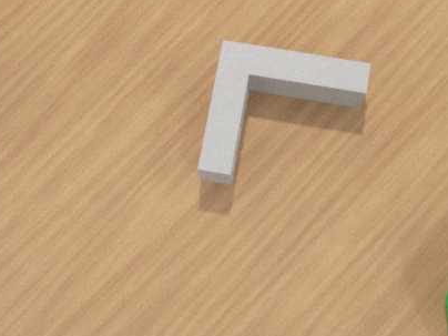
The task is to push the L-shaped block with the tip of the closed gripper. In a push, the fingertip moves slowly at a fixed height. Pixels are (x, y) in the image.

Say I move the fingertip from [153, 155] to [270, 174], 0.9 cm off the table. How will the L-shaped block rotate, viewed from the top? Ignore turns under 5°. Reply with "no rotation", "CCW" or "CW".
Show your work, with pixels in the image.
In the image, it goes mostly right.
The center of mass is at [264, 96].
The push's line passes below the center of mass.
Pushing right, below the center of mass, turns it counterclockwise.
Answer: CCW
